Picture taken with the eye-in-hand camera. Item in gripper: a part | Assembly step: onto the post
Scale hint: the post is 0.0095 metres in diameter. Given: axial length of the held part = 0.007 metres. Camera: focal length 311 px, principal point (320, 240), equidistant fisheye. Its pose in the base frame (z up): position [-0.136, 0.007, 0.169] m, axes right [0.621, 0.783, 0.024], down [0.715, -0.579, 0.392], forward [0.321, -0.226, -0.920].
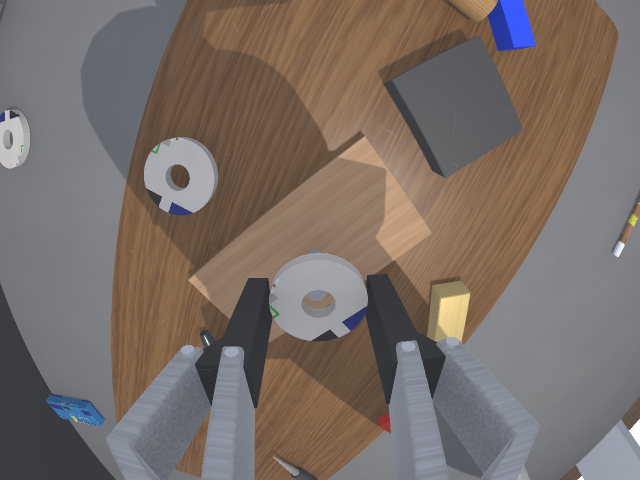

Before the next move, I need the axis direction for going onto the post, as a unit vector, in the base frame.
[0.00, 0.00, -1.00]
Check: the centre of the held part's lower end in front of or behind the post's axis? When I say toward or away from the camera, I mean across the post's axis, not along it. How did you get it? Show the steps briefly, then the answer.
Leading end at (318, 295), post at (316, 292)
Gap along the axis ≈ 0.2 mm
Pushed straight on, it lands at (318, 295)
Its miss has a component of 2.7 px away from the viewer
Scale that way ≈ 1.78 px/mm
Offset = 2.7 / 1.78 = 1.5 mm
=> behind
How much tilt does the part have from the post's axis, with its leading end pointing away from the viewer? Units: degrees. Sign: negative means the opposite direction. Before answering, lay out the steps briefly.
If it were straight, the part would be seen about 33° from end-on
It's seen about 33° from end-on
Its back end leans 33 - 33 = 0°
=> 0
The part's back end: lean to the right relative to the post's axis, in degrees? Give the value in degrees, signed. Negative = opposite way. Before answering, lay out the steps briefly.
Leading end at (318, 295)
10 mm back along its center line: (318, 308)
If it were straight, that would be at (318, 308)
The difference has a component of 0.1 px to the right
At about 2.27 px/mm, that's 0.1 / 2.27 = 0.0 mm
Its back end leans asin(0.0 / 10) = 0° that way
=> 0
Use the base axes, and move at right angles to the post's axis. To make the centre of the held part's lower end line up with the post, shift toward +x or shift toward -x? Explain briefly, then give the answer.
Move to the right ≈ -0.9 mm, along [0.60, 0.80, 0.00]
Move away from the viewer ≈ -1.5 mm, along [0.80, -0.60, 0.00]
x: -0.9 × 0.6 + -1.5 × 0.8 = -1.7 mm
=> -x
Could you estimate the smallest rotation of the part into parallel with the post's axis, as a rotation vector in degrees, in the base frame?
[0, 0, 0]
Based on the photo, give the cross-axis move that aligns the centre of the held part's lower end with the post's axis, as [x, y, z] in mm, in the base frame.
[-1.7, 0.2, 0.0]
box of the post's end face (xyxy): [306, 284, 326, 301]
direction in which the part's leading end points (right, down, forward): [-0.03, -0.39, 0.92]
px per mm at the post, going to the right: 2.1
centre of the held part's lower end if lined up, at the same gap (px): (316, 293)
